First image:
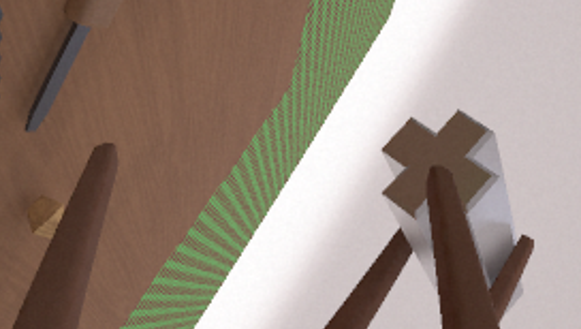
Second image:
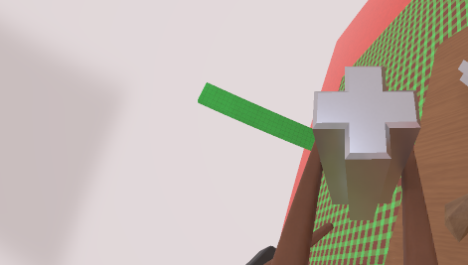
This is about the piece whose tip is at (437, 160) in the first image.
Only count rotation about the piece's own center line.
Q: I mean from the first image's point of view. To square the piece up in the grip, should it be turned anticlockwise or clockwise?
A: anticlockwise

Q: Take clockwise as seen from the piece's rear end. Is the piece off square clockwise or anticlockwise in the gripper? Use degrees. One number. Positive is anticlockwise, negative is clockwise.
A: 5.2

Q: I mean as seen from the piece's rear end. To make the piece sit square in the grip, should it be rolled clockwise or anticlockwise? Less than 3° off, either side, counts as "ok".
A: clockwise

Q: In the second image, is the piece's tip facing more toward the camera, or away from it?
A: away
